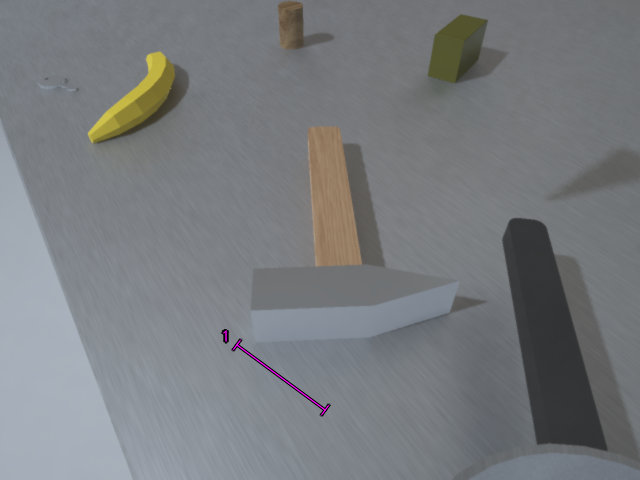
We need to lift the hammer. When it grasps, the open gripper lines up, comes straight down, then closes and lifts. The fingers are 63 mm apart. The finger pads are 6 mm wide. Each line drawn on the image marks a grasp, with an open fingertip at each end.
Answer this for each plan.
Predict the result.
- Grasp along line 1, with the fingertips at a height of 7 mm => The fingers miss it, and close on air.
